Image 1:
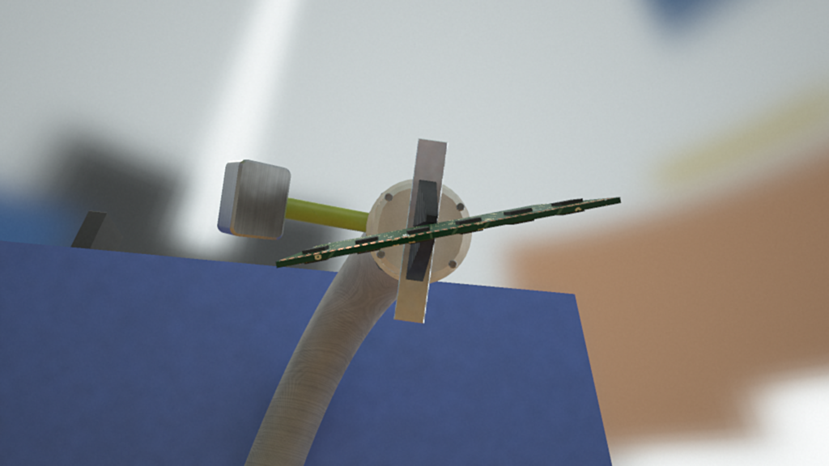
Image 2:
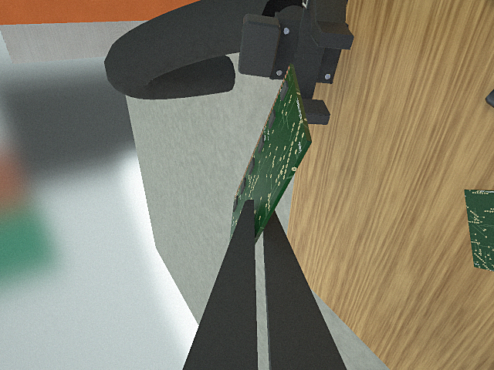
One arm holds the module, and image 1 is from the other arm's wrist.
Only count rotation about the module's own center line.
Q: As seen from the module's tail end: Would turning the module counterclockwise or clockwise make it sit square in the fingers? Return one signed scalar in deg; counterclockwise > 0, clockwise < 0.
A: +18
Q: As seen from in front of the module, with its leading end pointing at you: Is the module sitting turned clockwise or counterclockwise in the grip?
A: counterclockwise
